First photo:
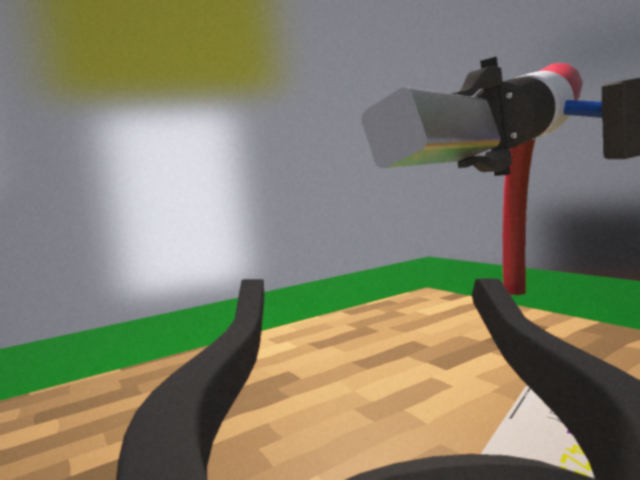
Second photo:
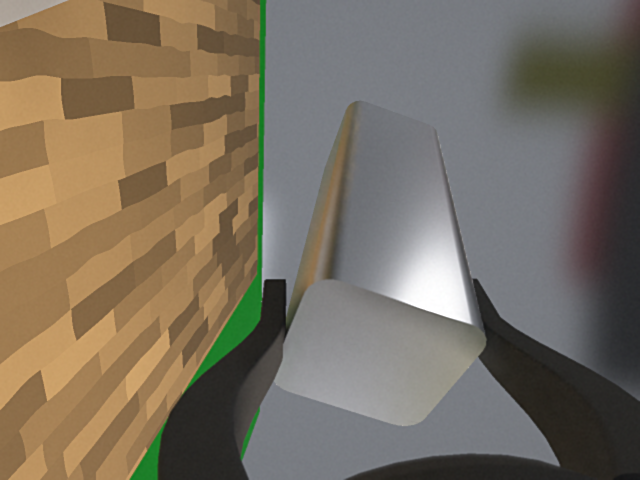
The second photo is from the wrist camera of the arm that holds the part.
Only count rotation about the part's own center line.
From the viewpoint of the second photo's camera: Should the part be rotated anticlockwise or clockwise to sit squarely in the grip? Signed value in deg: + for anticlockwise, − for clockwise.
15.9
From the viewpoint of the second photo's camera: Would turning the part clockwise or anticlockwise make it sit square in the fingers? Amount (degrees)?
15.9 degrees anticlockwise
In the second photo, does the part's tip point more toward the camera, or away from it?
Away
